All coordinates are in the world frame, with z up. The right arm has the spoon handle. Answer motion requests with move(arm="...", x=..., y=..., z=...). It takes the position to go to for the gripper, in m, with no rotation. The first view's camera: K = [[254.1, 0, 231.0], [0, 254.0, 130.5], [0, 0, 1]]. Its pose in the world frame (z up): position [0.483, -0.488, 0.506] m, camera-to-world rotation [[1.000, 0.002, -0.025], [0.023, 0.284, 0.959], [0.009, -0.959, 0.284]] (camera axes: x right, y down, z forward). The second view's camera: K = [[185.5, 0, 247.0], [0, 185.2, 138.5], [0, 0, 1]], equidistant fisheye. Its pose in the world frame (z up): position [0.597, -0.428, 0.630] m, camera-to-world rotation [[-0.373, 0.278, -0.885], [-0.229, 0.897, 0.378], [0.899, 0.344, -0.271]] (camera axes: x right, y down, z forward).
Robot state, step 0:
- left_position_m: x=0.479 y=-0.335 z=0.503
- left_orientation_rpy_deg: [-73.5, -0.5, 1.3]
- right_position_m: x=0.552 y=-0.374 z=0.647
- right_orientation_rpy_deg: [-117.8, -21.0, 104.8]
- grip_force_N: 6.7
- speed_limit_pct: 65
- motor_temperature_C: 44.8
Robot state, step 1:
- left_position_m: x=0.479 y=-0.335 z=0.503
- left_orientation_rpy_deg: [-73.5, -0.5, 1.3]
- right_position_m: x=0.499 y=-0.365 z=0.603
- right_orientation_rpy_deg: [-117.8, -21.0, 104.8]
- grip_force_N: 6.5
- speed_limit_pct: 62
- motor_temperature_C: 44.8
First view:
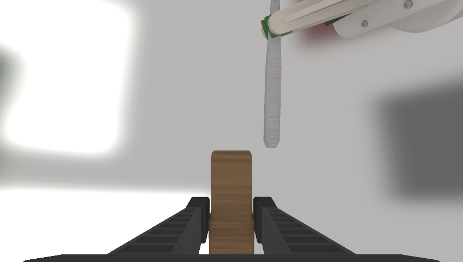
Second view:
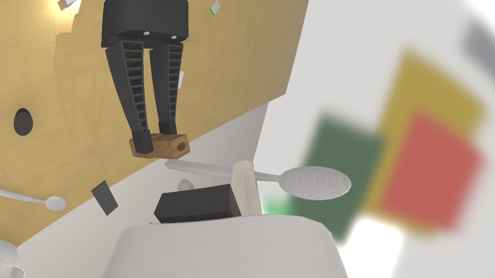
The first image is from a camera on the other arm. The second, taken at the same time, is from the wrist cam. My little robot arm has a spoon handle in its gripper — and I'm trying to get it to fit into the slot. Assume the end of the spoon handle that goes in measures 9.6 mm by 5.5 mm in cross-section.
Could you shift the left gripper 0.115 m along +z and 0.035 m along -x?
move(arm="left", x=0.444, y=-0.335, z=0.618)
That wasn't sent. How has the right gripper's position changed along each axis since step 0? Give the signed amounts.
x=-0.053 y=0.009 z=-0.044
